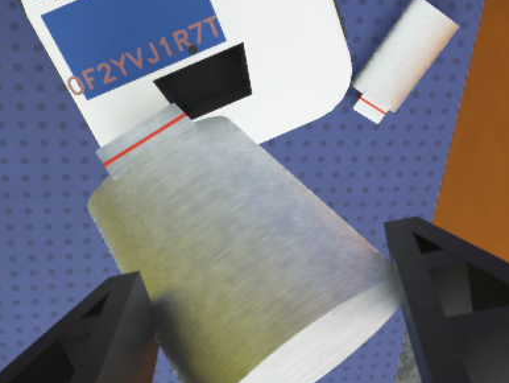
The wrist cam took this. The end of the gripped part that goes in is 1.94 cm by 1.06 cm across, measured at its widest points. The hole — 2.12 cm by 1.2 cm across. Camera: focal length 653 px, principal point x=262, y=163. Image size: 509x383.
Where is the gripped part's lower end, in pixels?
x=145, y=144
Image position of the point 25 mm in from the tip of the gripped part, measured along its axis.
x=188, y=198
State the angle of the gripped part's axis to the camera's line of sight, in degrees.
30.9
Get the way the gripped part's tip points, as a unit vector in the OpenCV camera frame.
[-0.46, -0.43, 0.78]
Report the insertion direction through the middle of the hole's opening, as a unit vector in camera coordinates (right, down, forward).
[-0.20, -0.44, 0.87]
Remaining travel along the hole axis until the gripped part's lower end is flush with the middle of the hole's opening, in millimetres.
3.2 mm
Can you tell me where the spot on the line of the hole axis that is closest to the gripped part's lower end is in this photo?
x=210, y=90
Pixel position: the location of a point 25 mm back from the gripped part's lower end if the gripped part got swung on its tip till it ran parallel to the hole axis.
x=150, y=200
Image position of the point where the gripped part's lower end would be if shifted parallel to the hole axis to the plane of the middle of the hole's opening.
x=144, y=138
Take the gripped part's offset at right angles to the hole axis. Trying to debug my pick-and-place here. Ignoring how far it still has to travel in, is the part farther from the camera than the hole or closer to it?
Farther
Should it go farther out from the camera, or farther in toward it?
Farther in toward the camera, 9.0 mm.
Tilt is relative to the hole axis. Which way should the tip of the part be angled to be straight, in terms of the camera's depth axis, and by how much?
Away from the camera, 4.2°
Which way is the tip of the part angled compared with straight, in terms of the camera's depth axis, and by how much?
Toward the camera, 4.2°
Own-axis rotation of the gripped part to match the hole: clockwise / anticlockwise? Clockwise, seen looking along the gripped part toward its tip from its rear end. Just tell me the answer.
clockwise
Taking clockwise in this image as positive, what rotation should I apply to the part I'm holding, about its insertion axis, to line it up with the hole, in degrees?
+2.8°
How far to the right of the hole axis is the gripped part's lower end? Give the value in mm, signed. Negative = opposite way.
-16.1
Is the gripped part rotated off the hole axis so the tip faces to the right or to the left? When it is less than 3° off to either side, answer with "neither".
left
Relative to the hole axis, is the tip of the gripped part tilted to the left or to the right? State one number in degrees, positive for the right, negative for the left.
-15.7
